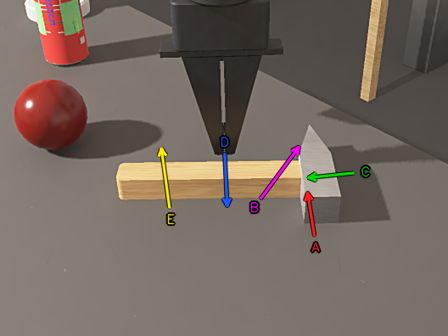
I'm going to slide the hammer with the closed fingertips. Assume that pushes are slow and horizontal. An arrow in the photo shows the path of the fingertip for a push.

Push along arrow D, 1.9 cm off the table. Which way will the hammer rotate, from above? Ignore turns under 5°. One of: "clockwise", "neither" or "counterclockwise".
counterclockwise
